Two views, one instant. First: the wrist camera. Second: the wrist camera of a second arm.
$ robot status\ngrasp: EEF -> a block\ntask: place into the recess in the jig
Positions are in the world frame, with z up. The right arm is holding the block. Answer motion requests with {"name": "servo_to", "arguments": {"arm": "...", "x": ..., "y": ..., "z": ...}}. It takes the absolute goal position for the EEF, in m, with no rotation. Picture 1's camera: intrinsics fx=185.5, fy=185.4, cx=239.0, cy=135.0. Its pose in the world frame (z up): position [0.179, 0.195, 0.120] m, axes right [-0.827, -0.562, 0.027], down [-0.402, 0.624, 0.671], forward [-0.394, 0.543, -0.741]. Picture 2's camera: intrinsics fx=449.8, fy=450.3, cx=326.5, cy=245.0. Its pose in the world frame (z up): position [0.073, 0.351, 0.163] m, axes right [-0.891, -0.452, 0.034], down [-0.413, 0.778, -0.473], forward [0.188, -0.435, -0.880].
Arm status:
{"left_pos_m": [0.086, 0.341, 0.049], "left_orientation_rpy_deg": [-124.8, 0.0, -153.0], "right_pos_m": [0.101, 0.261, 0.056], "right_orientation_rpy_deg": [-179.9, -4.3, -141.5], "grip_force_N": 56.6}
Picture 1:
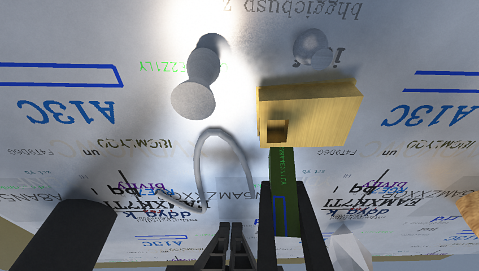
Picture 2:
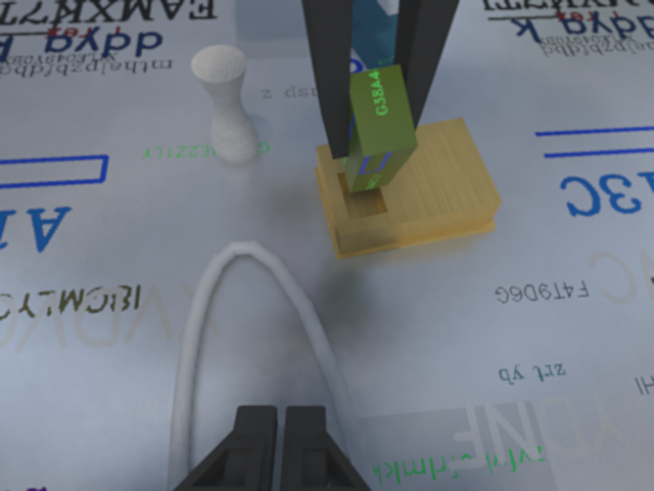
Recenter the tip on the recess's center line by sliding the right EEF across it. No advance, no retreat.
{"name": "servo_to", "arguments": {"arm": "right", "x": 0.101, "y": 0.261, "z": 0.056}}
